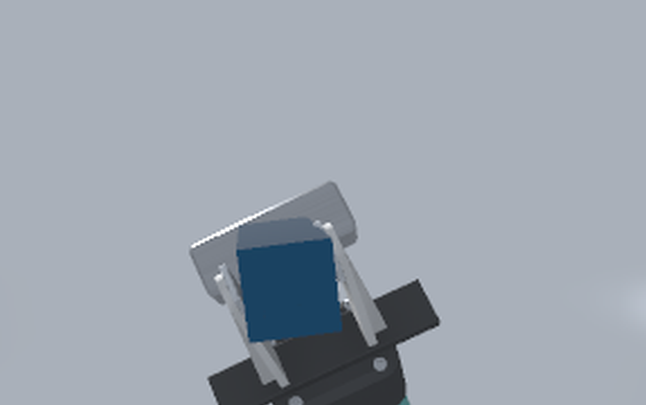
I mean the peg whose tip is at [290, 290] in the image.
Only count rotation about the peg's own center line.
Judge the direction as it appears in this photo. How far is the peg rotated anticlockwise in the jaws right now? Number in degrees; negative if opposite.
-18
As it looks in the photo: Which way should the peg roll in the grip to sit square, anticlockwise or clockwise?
anticlockwise
